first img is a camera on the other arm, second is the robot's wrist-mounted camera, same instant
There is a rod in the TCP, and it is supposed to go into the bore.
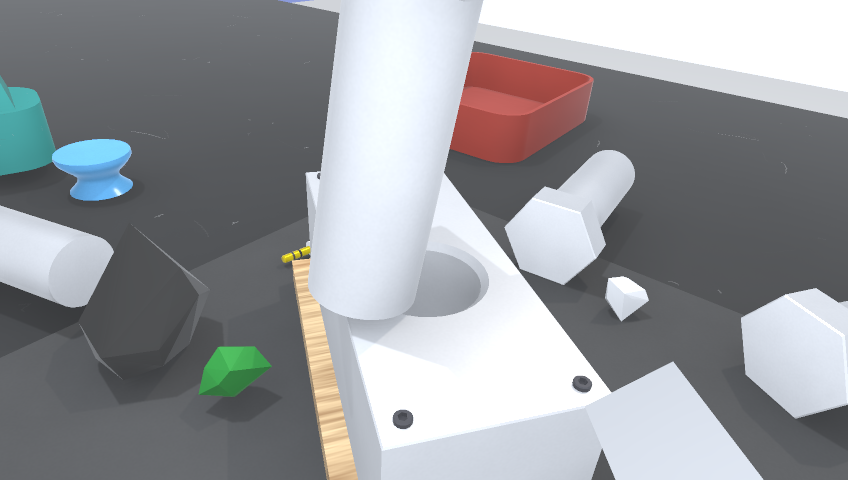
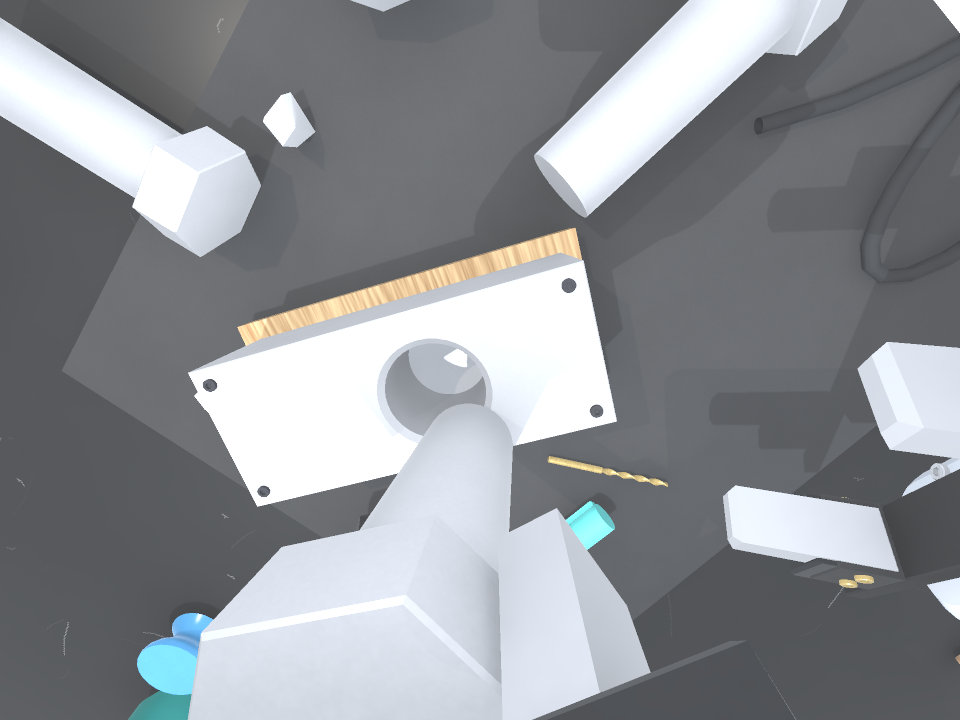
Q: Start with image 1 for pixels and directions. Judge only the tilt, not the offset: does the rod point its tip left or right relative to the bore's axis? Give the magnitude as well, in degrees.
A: Left, 8.2°
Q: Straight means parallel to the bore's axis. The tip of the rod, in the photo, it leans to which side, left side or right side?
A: left
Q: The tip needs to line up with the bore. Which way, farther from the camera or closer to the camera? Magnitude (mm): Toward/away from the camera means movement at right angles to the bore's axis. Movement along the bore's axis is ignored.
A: Farther, 10.6 mm
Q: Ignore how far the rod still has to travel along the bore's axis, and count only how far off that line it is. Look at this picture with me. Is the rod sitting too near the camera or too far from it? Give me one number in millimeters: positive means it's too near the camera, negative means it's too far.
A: +10.6 mm
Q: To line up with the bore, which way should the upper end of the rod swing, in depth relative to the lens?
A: Toward the lens
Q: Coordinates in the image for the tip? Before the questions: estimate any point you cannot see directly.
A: [362, 287]
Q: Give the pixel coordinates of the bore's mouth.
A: [423, 275]
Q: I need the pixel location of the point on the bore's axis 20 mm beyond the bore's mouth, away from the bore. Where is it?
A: [427, 210]
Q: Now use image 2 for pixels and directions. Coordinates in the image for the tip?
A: [469, 445]
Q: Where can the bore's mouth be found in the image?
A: [434, 394]
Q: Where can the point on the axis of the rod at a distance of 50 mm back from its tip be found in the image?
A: [438, 538]
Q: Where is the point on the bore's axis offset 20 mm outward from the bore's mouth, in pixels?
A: [423, 423]
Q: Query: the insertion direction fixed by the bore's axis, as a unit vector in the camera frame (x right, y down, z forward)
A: [0.03, -0.30, 0.95]
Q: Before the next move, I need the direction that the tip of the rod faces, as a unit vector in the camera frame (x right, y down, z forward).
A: [0.09, -0.16, 0.98]
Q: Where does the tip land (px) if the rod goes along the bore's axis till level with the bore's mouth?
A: [469, 440]
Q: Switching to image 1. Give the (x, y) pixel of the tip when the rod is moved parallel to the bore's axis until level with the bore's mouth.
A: [362, 297]
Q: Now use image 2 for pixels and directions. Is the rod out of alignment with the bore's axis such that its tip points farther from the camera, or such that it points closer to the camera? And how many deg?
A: Farther, 7.2°
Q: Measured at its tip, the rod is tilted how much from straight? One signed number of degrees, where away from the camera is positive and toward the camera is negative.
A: +7.2°
